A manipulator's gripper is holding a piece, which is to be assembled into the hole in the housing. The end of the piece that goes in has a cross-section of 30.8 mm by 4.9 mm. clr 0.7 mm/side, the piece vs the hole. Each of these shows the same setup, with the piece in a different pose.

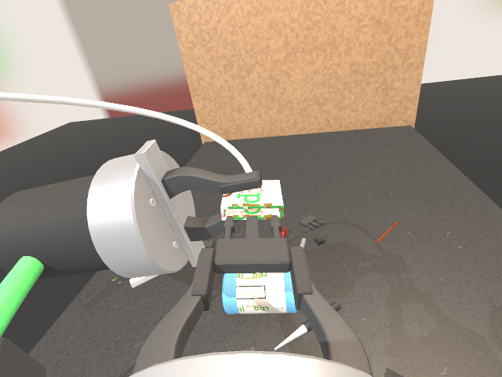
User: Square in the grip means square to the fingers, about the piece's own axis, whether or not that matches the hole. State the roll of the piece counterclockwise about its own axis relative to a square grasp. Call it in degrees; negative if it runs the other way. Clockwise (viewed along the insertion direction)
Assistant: 0
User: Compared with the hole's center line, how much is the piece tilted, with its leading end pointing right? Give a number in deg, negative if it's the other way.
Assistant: 0
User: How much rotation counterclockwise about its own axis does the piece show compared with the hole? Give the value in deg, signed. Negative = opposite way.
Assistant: 0
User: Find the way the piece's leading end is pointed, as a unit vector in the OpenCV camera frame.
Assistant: [0.01, -0.54, 0.84]

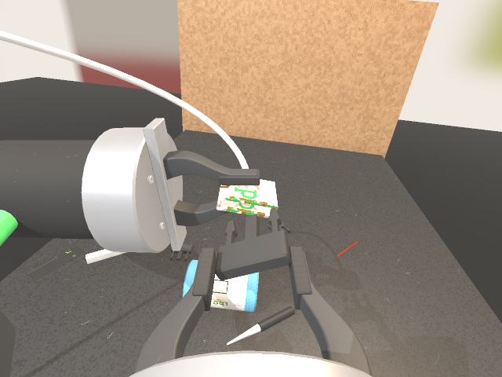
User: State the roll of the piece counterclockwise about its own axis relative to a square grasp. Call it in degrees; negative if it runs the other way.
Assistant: 19
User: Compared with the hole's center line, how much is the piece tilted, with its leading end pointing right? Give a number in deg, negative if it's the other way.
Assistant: 1
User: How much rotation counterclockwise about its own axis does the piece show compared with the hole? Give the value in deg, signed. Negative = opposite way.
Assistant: 32
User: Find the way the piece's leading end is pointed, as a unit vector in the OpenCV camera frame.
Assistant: [0.02, -0.56, 0.83]

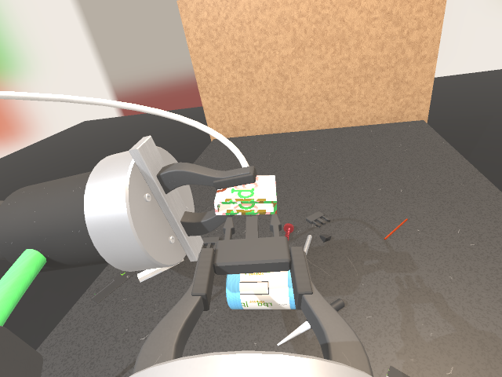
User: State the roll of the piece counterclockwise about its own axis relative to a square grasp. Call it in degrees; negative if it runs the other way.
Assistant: 4
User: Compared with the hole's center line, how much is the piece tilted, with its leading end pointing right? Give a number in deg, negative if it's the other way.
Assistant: -2
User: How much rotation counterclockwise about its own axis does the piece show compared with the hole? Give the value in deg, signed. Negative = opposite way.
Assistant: 2
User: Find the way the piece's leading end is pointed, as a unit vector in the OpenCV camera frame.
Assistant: [0.01, -0.54, 0.84]
